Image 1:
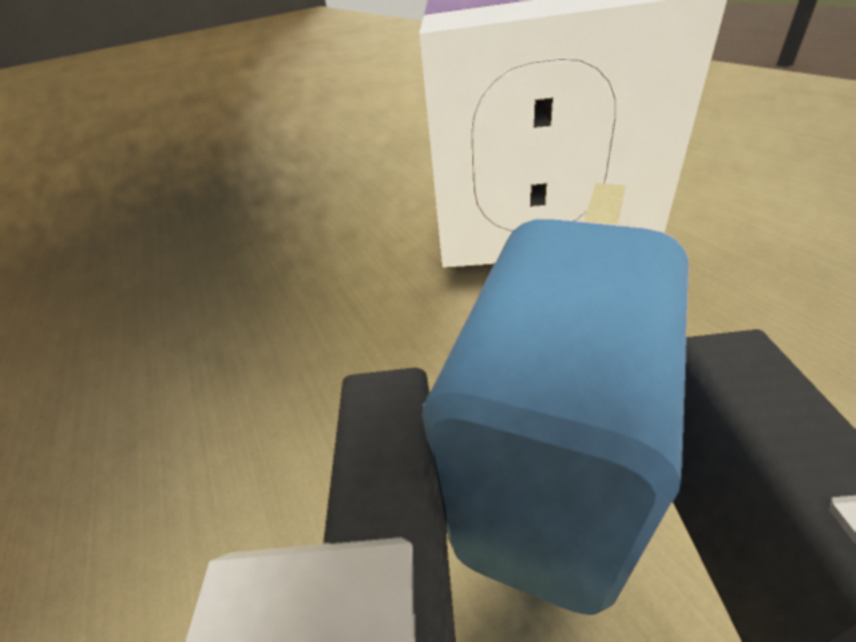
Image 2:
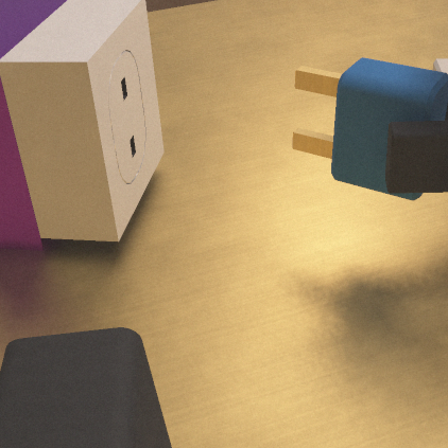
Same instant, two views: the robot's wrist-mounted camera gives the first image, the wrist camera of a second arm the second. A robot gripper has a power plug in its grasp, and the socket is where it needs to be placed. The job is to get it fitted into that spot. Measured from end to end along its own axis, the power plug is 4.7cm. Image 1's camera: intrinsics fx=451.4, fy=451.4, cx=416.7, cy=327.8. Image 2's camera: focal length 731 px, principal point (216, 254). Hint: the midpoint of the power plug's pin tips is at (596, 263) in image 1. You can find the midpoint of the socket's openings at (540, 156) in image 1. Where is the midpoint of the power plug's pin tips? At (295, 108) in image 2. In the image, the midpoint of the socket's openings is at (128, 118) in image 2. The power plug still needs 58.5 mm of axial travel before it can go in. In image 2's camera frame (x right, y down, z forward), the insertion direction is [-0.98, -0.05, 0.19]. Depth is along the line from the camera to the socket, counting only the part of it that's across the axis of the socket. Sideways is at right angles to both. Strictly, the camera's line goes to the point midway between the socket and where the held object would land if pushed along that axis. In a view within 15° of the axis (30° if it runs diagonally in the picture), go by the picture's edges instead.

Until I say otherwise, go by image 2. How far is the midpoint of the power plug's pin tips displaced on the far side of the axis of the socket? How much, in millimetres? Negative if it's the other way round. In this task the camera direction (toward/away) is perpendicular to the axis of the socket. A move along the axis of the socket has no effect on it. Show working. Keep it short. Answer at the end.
Image 2: tip at (295, 108), socket at (128, 118)
Image 1: tip at (596, 263), socket at (540, 156)
Let g be the gap along the axis, d the offset away from image 2's camera, and s the offset downward in image 2
s ≈ -4.1 mm
In image 2 it looks 55.1 mm out along the axis: 0.95 g + 0.3 d = 55.1
In image 1 it looks 1.7 mm across the axis (right is positive): 0.66 d - 0.75 s = 1.7
Solving: g = 58.7 mm, d = -2.1 mm
Answer: -2.1
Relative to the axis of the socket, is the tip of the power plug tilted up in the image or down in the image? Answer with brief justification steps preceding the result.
Tip at (295, 108)
30 mm back along its center line: (381, 127)
If it were straight, that would be at (388, 109)
The difference has a component of 18.4 px down in the image
At about 3.19 px/mm, that's 18.4 / 3.19 = 5.8 mm
Its back end leans asin(5.8 / 30) = 11° that way, so its tip points up in the image
Answer: Up
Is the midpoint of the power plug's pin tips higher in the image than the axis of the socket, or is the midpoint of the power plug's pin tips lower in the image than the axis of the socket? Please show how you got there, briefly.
Tip at (295, 108), socket at (128, 118)
Gap along the axis ≈ 58.5 mm
Pushed straight in, it lands at (126, 106)
Its miss has a component of 11.8 px up in the image
Scale that way ≈ 2.92 px/mm
Offset = 11.8 / 2.92 = 4.0 mm
Answer: Higher
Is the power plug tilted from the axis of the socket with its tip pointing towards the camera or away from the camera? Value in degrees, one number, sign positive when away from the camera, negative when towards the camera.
18
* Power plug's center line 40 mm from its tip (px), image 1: (542, 476)
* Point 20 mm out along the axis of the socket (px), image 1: (553, 188)
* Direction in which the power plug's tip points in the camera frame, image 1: [0.40, -0.67, 0.63]
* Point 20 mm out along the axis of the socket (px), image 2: (184, 119)
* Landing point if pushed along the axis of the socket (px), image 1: (541, 139)
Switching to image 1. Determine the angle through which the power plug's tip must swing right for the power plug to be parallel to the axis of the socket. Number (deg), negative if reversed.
-20
